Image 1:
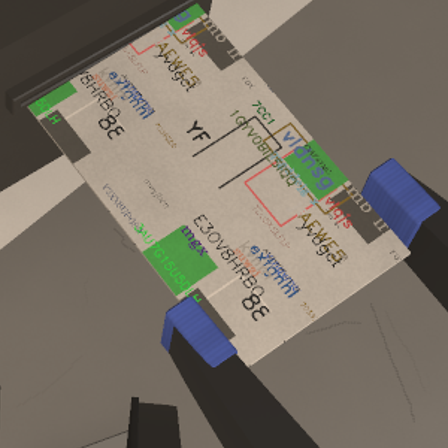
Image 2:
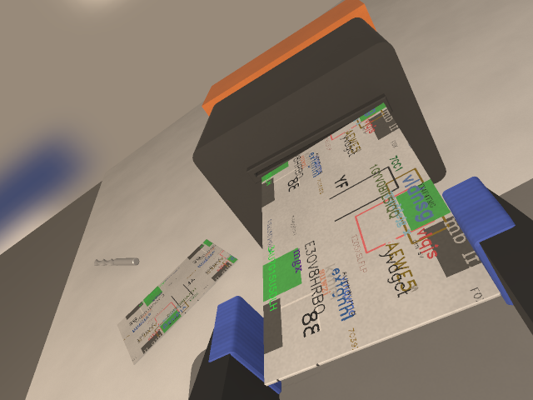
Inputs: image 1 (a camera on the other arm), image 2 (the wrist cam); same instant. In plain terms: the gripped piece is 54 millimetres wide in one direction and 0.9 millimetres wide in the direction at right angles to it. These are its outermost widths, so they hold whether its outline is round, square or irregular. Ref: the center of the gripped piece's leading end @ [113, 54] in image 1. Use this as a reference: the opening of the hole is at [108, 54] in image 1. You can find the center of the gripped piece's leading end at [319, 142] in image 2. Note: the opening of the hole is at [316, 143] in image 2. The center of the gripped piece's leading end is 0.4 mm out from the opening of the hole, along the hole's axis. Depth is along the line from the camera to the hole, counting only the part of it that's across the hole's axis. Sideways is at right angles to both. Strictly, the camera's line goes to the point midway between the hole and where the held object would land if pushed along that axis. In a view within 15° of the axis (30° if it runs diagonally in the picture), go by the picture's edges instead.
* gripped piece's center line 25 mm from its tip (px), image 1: [171, 125]
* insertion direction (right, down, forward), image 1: [-0.58, -0.73, 0.35]
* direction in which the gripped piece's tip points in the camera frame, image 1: [-0.58, -0.77, 0.27]
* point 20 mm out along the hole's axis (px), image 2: [320, 168]
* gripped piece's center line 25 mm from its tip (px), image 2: [328, 180]
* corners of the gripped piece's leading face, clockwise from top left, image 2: [264, 175], [380, 104], [381, 106], [265, 176]
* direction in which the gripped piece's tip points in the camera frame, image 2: [-0.02, -0.61, 0.80]
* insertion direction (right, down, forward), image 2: [0.03, -0.54, 0.84]
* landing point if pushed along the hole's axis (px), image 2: [319, 142]
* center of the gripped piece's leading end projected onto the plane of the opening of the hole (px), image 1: [112, 53]
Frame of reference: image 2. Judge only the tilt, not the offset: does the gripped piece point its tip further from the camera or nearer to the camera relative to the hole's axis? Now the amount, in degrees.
nearer, 5°
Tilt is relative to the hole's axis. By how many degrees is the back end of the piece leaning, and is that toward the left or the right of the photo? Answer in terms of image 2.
2°, toward the right.
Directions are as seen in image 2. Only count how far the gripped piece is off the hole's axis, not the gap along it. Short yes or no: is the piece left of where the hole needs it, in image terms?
No
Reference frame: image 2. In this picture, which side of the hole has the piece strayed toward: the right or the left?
It has strayed toward the right.
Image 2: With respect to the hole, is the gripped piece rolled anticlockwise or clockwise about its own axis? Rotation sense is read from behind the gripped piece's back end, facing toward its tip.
anticlockwise
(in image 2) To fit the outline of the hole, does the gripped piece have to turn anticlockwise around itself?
no
